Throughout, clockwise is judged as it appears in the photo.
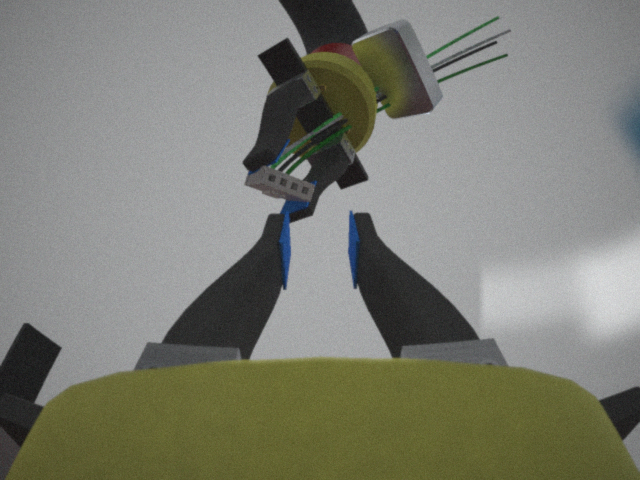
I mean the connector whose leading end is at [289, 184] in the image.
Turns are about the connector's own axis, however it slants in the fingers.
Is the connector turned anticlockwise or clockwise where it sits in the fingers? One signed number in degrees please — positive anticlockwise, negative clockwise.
32
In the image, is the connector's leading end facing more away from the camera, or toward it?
Toward
